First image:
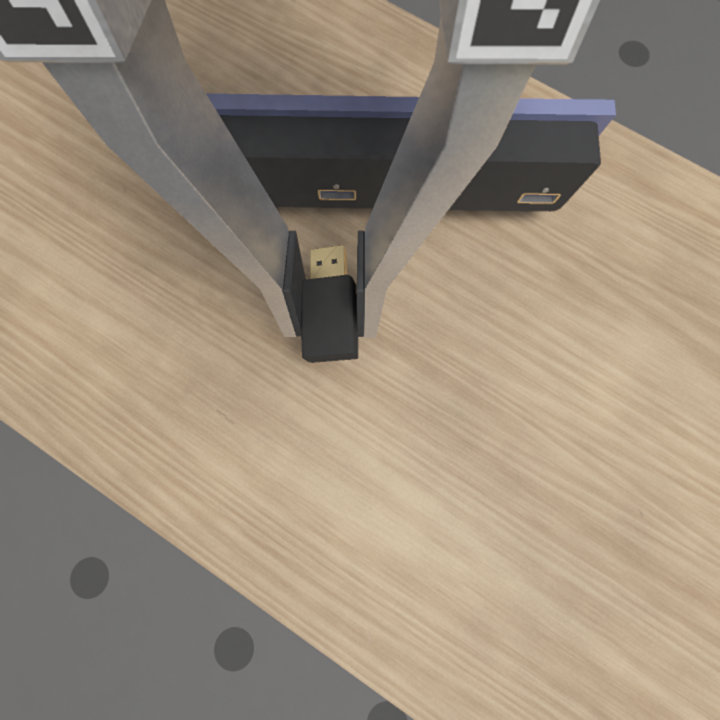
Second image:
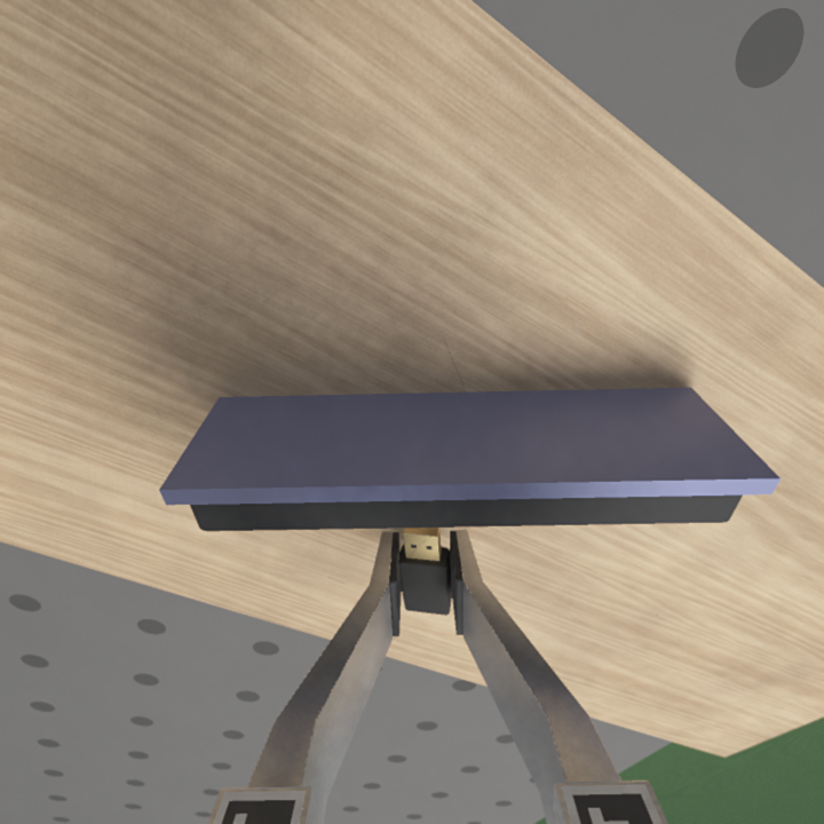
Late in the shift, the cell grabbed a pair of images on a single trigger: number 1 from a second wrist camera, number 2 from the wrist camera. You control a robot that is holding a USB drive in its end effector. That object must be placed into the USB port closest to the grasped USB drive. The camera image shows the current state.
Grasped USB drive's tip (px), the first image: [328, 250]
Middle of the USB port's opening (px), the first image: [337, 195]
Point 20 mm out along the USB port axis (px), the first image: [335, 247]
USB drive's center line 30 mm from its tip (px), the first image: [330, 333]
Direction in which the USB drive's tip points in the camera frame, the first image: [-0.04, -0.97, 0.23]
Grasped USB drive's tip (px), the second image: [421, 530]
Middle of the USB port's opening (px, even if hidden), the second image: [427, 479]
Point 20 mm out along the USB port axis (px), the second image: [428, 523]
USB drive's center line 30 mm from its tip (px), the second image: [427, 588]
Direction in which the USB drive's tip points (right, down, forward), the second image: [-0.08, -0.85, -0.51]
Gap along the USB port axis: 2.18 cm
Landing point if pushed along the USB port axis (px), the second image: [420, 482]
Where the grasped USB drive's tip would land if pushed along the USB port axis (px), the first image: [330, 192]
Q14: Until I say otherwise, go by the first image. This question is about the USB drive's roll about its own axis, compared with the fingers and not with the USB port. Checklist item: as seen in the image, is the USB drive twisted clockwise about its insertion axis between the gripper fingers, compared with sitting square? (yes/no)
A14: No
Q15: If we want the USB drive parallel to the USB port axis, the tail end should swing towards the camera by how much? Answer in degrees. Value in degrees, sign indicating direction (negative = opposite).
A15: -4
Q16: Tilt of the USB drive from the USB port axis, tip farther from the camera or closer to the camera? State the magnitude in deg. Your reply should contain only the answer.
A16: Farther, 4°
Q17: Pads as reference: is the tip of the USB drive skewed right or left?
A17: Left
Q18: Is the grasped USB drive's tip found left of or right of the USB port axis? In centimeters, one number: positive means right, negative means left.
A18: -0.24
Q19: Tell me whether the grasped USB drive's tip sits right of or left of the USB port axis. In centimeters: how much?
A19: Left, 0.24 cm
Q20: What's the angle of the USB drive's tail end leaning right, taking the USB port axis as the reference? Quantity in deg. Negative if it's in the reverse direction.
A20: 3
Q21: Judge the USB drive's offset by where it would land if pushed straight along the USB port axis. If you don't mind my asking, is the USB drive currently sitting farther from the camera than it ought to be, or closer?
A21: closer
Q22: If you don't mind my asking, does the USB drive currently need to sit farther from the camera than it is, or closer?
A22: farther
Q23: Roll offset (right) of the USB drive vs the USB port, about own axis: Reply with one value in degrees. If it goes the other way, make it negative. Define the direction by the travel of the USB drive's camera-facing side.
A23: -11
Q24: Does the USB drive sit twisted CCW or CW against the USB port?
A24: It sits twisted 11° CCW.
